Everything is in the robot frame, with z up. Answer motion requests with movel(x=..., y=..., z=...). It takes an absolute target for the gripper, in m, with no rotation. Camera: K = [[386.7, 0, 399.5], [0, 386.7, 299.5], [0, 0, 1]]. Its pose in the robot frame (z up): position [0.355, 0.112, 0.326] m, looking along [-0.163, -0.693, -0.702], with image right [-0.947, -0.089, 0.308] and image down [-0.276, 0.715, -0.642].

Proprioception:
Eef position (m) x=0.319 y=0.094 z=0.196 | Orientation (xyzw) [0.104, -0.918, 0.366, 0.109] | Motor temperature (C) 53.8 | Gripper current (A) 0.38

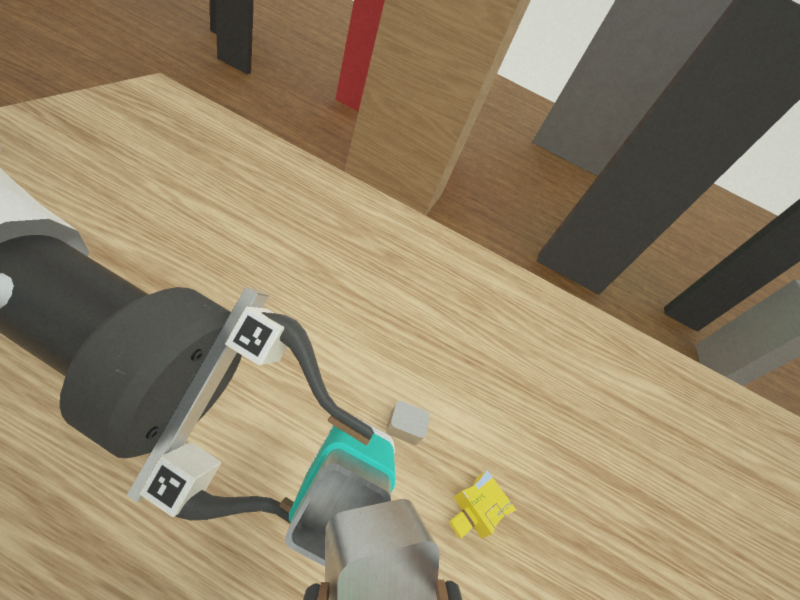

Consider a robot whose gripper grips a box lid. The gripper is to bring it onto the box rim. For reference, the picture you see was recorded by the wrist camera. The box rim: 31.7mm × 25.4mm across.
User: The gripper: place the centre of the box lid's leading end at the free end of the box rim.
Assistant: movel(x=0.330, y=0.085, z=0.191)
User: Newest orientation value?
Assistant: [0.104, -0.918, 0.366, 0.109]
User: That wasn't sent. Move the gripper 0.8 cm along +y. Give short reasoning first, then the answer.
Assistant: Now at x=0.319 y=0.094 z=0.196
Move by x=0.000 y=0.008 z=0.000
x: 0.319 + 0.000 = 0.319
y: 0.094 + 0.008 = 0.102
z: 0.196 + 0.000 = 0.196
Answer: movel(x=0.319, y=0.102, z=0.196)
